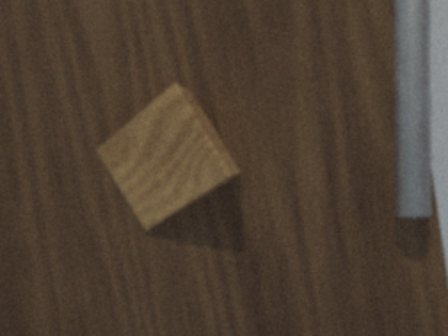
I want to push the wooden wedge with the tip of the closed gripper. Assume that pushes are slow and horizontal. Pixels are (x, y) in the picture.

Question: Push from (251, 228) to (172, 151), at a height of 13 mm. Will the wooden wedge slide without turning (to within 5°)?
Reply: Yes.
